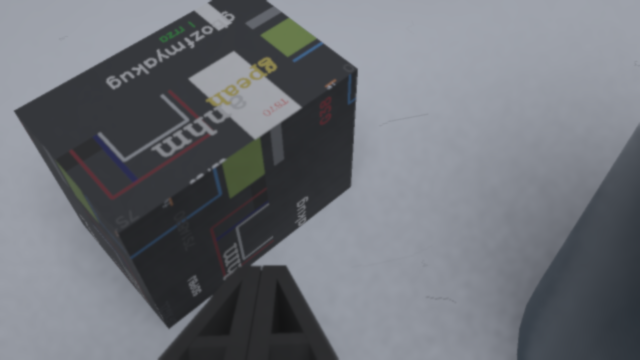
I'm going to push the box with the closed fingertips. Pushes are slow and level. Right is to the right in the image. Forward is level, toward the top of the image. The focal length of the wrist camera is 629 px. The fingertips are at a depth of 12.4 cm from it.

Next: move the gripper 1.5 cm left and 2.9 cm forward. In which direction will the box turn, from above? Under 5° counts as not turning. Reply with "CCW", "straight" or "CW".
CW
